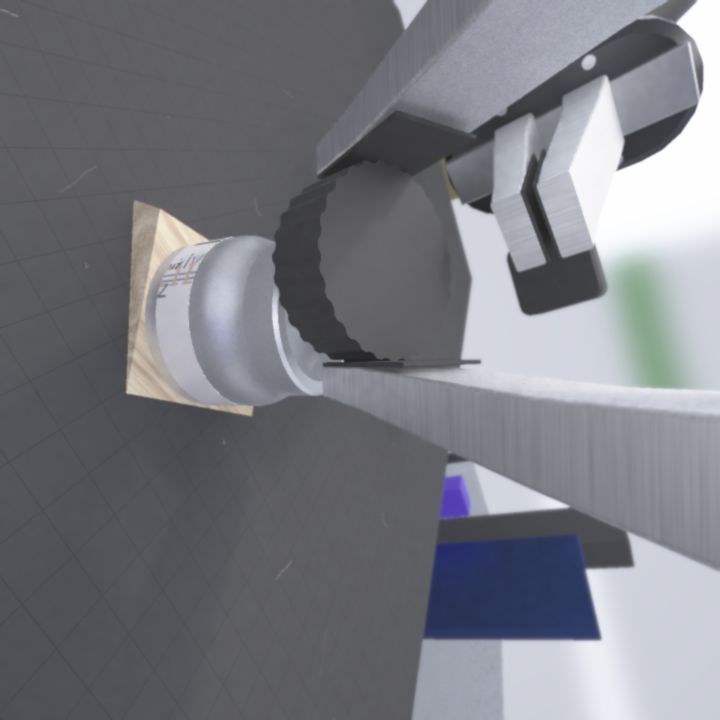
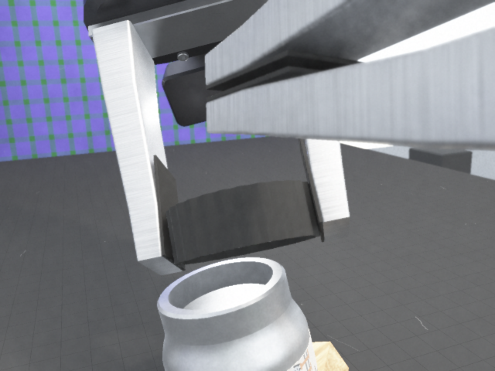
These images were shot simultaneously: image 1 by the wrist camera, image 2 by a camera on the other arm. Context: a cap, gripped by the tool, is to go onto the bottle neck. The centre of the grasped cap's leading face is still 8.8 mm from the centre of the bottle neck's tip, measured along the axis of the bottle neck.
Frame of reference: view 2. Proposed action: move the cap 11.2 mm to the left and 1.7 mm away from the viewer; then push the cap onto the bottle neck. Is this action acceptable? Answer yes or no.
No. Tilt the cap's back end 3 degrees to the left and 21 degrees toward the viewer, pivoting on its leading end. Then make that move, and slide it straight on.
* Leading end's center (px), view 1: (347, 273)
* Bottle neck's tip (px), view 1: (320, 317)
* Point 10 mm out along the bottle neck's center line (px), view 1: (353, 315)
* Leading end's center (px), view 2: (248, 250)
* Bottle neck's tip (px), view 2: (220, 283)
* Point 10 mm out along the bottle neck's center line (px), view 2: (213, 254)
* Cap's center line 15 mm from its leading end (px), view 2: (239, 205)
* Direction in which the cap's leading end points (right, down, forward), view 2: [0.20, 0.96, -0.19]
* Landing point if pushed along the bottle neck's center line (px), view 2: (254, 275)
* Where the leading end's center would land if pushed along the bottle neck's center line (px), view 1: (318, 276)
